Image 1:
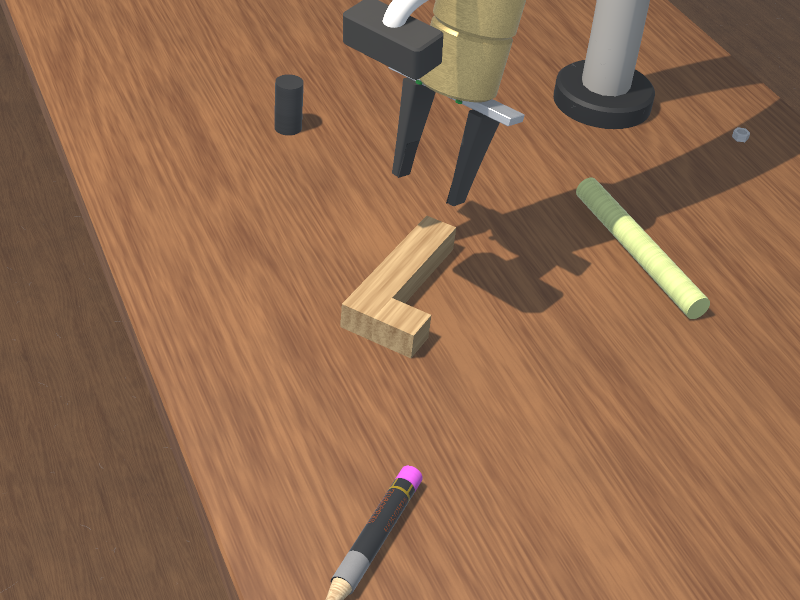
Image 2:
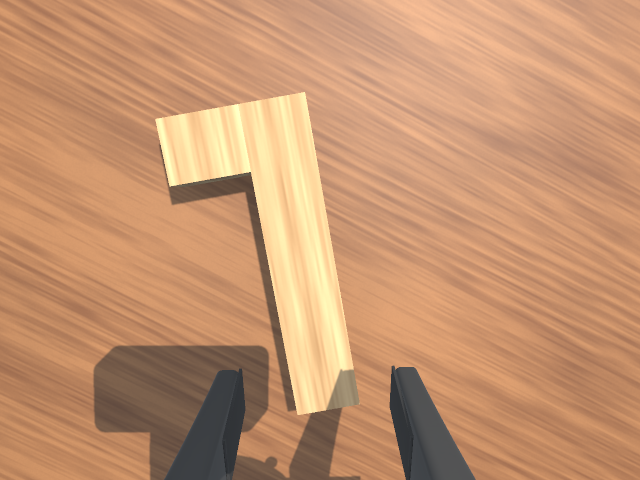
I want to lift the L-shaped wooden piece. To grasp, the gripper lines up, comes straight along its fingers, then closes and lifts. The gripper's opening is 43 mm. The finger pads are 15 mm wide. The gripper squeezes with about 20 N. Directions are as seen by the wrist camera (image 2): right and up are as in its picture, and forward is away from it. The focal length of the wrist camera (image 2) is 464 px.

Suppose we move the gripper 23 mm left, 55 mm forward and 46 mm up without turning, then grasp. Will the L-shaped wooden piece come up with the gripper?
No.

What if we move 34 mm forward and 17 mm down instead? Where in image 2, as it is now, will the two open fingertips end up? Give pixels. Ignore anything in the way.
(259, 405) and (376, 403)

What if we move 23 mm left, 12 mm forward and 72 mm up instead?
(178, 151) and (313, 149)
